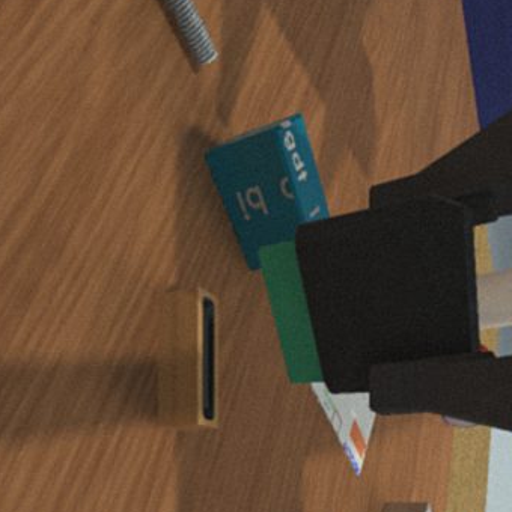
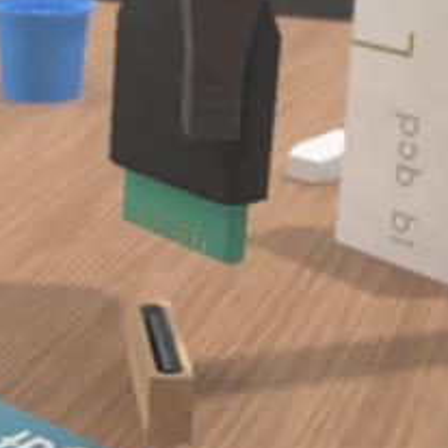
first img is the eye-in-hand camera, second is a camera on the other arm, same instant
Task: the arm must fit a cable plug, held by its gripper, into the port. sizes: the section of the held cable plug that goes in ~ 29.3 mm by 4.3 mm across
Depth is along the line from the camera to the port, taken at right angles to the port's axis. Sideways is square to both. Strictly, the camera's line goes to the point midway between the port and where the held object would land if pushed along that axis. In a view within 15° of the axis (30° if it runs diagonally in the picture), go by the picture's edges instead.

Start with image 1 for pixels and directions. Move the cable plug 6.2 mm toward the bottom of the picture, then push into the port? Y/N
No. Tilt the cable plug's rear end 2° toward the top of the picture and 3° away from the viewer, pivoting on its leading end. Turn it 31° clockwise, as seen from its rear end. Then make that move, and push it straight in.
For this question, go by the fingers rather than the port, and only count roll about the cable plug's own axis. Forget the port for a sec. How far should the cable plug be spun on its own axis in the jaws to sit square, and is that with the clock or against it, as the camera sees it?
31 degrees with the clock
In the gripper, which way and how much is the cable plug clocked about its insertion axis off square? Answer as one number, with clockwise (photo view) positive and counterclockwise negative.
-31°
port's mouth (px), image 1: (208, 359)
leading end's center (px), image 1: (278, 319)
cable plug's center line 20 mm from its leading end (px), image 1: (361, 308)
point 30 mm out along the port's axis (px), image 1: (319, 343)
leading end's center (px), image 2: (180, 238)
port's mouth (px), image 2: (160, 337)
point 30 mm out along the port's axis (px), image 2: (166, 177)
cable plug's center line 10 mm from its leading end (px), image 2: (184, 181)
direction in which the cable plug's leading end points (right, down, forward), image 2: [-0.03, 0.96, 0.28]
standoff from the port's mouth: 21.0 mm
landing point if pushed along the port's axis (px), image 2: (175, 351)
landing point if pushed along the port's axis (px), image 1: (203, 332)
